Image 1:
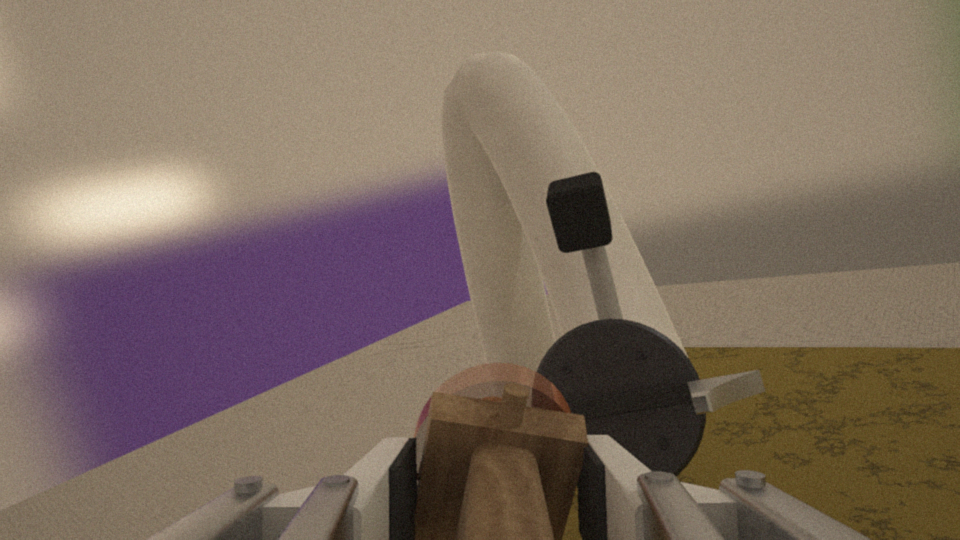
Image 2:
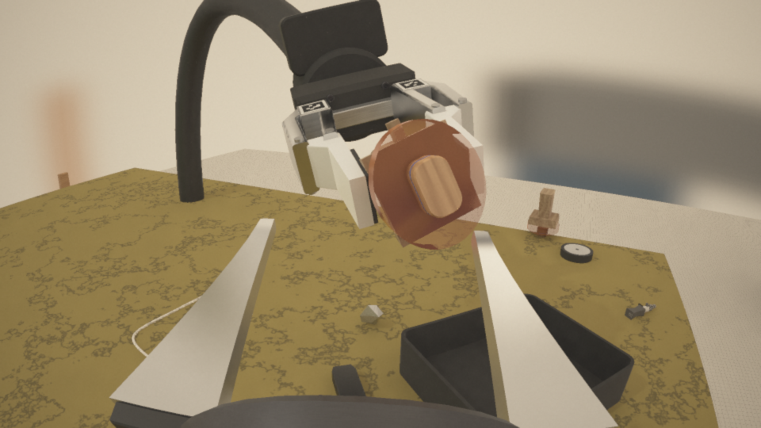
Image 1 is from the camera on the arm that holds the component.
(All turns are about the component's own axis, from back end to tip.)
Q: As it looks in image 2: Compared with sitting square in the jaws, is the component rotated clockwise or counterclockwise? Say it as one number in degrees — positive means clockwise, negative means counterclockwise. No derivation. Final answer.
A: -11
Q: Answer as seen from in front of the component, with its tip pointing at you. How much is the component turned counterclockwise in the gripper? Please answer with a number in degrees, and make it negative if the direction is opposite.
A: 11
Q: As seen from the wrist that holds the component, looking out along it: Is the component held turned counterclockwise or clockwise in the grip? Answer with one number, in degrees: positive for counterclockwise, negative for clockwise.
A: -11
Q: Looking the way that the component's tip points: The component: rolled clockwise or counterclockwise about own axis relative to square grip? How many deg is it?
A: Clockwise, 11°
